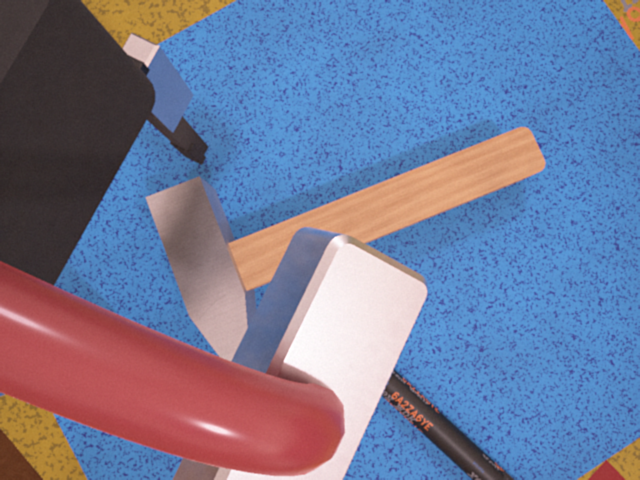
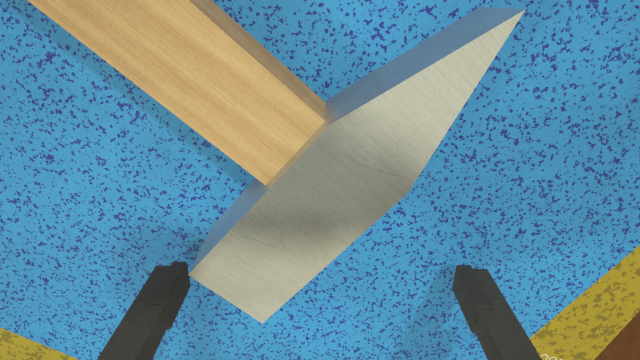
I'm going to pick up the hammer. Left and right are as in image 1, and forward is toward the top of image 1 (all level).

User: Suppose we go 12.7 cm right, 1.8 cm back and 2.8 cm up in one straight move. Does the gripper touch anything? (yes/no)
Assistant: yes
